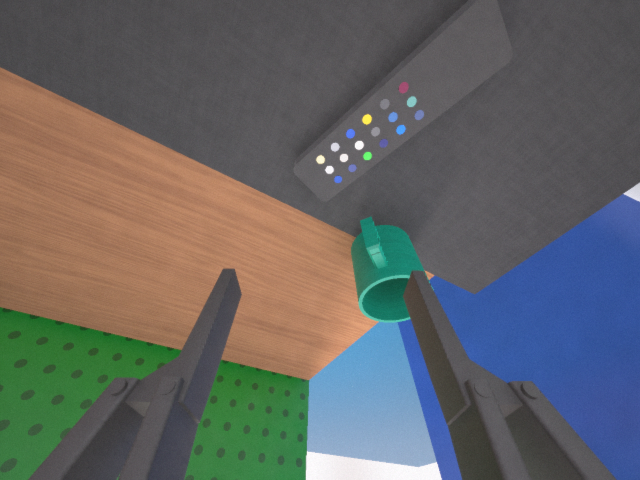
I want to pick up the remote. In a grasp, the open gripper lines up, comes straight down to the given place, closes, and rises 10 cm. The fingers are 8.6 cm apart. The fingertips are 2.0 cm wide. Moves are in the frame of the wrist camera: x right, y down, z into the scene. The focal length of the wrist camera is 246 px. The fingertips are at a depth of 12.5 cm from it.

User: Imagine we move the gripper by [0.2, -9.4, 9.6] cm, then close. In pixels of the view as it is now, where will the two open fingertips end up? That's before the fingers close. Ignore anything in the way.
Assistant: [275, 160] and [371, 161]

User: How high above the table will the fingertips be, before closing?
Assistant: 0.8 cm

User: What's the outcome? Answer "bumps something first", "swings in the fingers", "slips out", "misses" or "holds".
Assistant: bumps something first

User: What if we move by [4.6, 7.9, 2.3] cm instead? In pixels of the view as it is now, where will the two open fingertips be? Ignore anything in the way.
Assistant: [327, 407] and [469, 408]

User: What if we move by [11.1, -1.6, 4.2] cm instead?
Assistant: [421, 247] and [546, 249]
